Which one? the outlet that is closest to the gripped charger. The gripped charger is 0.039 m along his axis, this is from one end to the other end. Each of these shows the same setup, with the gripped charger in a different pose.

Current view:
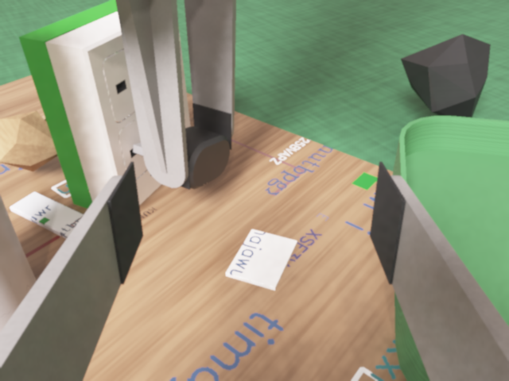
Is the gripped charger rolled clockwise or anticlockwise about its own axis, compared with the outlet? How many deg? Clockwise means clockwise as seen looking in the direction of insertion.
17 degrees clockwise

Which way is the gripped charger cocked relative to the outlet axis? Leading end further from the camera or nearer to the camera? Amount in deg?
0 degrees

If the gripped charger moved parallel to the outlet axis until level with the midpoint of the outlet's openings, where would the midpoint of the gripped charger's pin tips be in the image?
(147, 141)

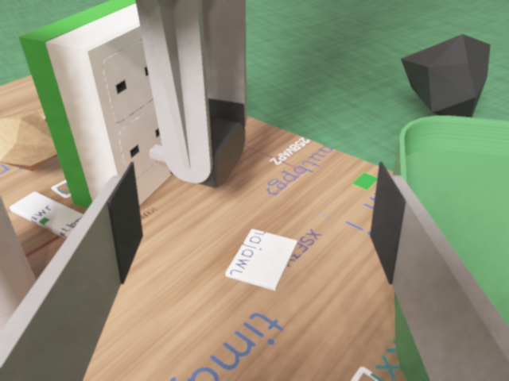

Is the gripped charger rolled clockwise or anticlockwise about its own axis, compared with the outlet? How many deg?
6 degrees anticlockwise

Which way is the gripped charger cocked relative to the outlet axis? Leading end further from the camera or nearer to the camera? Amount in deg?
5 degrees nearer

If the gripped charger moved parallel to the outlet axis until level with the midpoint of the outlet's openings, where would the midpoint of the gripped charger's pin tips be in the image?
(146, 134)
